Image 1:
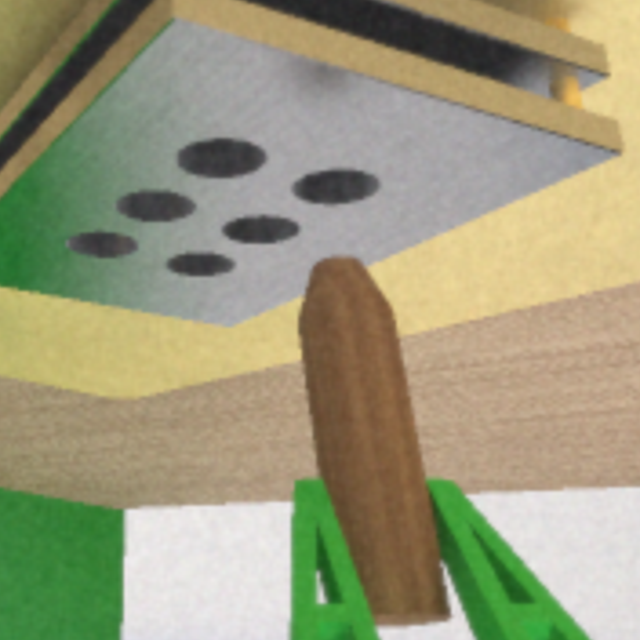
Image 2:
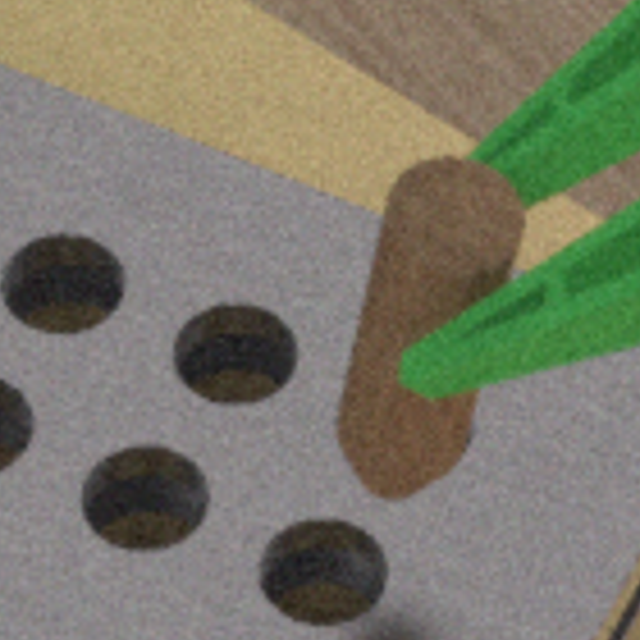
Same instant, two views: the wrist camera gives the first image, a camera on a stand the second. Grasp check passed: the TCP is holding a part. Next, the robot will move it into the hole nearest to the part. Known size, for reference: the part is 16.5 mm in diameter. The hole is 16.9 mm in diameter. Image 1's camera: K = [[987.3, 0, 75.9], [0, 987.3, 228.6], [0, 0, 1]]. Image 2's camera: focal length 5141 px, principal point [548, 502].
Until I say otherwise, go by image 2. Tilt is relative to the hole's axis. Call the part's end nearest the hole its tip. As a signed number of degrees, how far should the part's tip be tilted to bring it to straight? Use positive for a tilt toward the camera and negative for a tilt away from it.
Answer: +4°
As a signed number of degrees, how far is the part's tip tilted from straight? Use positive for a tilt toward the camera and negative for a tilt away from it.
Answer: -4°
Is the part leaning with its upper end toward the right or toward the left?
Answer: Its upper end is leaning toward the right.
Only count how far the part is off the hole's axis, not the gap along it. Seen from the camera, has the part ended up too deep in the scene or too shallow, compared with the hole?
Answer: Too deep
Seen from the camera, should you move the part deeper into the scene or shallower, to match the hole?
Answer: Shallower
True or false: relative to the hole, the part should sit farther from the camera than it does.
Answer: False
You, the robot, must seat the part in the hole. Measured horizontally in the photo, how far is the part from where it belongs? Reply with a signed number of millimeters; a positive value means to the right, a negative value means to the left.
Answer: +8.6 mm
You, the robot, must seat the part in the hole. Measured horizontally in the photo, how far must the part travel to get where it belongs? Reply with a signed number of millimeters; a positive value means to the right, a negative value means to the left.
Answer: -8.6 mm
